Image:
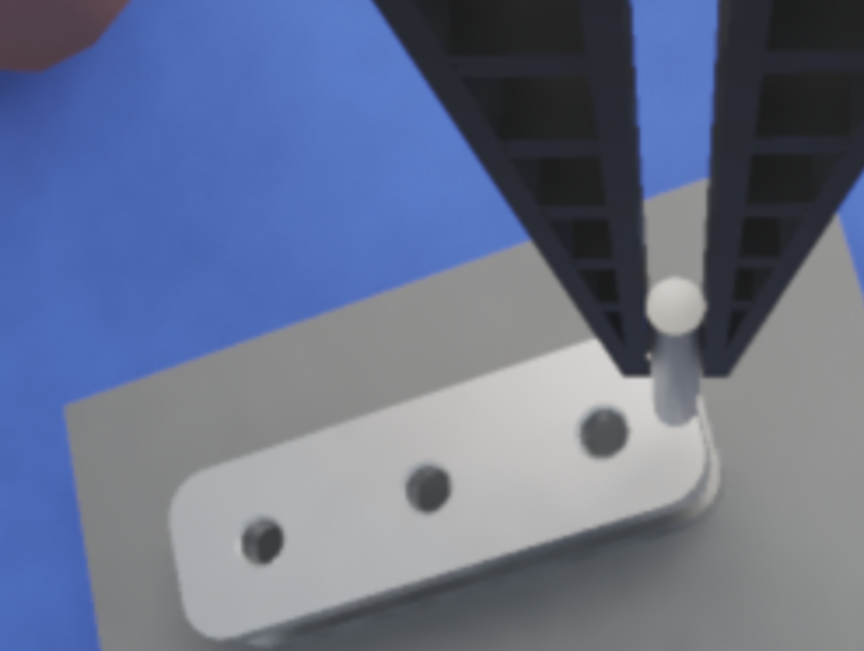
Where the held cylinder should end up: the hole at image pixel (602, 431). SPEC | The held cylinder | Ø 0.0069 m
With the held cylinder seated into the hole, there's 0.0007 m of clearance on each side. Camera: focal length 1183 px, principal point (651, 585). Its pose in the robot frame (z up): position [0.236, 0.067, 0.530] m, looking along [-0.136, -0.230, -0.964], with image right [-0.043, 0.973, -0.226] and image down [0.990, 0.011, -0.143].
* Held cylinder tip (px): (675, 405)
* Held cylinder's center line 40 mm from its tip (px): (675, 313)
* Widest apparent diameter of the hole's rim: 50 px
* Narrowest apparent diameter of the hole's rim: 46 px
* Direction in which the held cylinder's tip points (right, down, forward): [0.02, 0.13, 0.99]
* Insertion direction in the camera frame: [0.23, 0.14, 0.96]
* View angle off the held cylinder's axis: 16°
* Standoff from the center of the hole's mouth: 12.1 mm
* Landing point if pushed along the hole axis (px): (690, 426)
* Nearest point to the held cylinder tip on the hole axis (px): (581, 411)
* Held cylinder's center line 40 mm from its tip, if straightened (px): (608, 310)
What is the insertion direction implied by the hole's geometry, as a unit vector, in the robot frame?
[0.00, 0.00, -1.00]
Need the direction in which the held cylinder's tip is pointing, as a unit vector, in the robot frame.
[-0.01, -0.21, -0.98]
